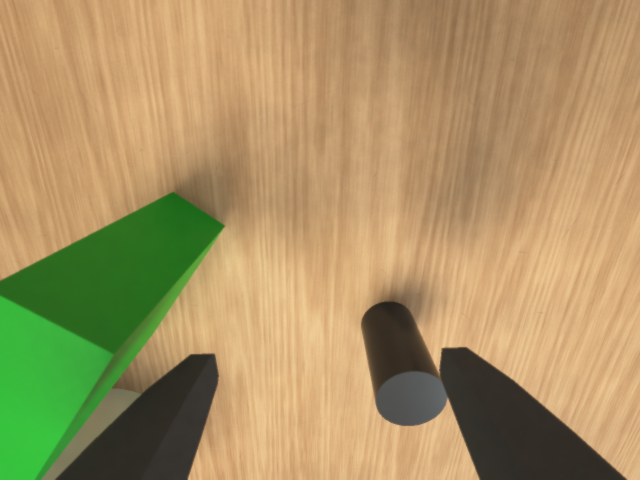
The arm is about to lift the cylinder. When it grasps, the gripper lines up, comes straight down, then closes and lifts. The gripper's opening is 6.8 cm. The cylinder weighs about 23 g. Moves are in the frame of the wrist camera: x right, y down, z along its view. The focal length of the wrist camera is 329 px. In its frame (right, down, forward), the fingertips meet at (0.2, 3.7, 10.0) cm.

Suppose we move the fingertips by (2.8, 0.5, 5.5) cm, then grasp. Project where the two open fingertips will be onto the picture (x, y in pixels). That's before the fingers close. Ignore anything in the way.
(312, 332) and (457, 328)

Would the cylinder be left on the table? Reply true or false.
false
